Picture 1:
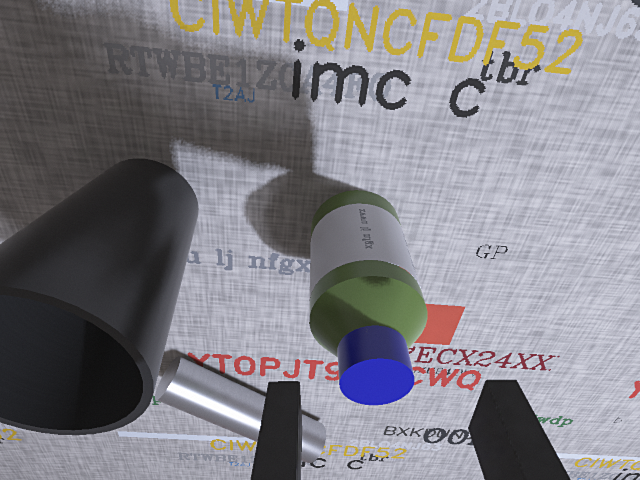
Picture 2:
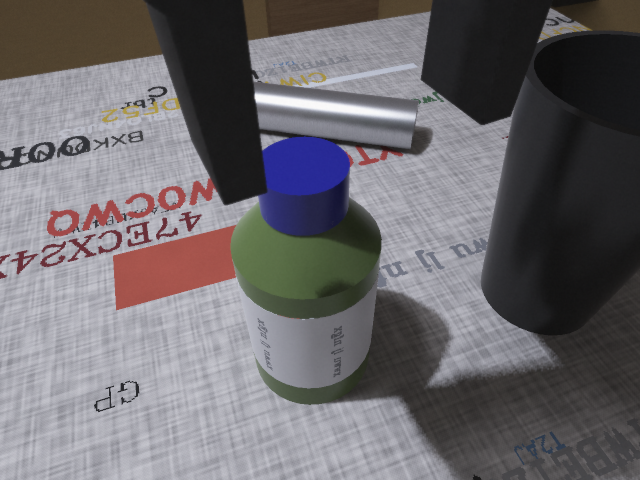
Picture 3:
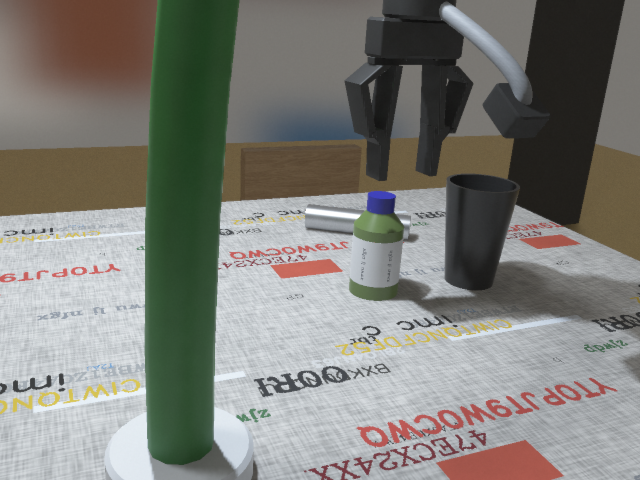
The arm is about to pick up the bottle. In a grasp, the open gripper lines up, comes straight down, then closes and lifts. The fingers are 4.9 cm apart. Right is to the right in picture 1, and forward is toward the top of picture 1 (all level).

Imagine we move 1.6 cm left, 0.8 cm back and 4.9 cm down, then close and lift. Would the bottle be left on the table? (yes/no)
yes

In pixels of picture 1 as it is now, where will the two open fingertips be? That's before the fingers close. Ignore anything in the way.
(264, 304) and (390, 303)
